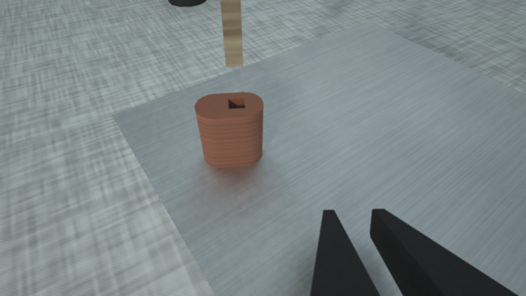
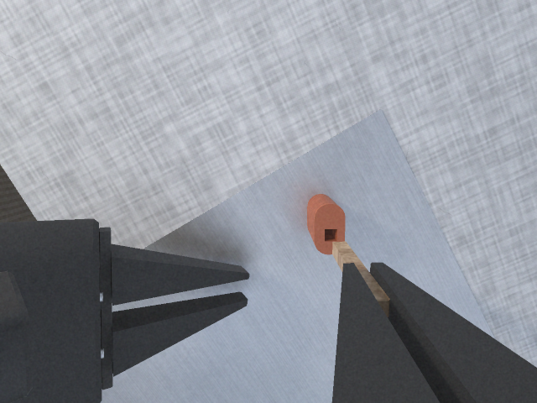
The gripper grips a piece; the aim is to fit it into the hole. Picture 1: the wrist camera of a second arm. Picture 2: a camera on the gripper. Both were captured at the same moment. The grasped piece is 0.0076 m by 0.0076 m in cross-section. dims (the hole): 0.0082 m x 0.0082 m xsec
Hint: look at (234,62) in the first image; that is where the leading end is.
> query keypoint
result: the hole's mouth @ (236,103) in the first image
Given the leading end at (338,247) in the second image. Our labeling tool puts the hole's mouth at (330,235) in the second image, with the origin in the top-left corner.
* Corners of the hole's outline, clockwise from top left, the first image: (228,98), (244,97), (245,107), (228,109)
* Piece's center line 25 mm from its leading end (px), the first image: (230,5)
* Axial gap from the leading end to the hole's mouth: 23 mm
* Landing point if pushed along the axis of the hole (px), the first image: (236,103)

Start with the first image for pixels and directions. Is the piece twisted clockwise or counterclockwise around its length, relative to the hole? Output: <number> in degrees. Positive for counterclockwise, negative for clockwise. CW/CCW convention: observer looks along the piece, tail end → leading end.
0

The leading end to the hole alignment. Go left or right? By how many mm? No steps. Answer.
0 mm

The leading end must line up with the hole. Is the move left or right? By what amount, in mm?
0 mm
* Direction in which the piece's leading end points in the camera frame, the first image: [-0.01, 0.70, 0.72]
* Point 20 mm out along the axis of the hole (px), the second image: (337,245)
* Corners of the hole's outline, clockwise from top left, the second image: (324,229), (337,229), (337,241), (324,241)
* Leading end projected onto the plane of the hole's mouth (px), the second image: (330,235)
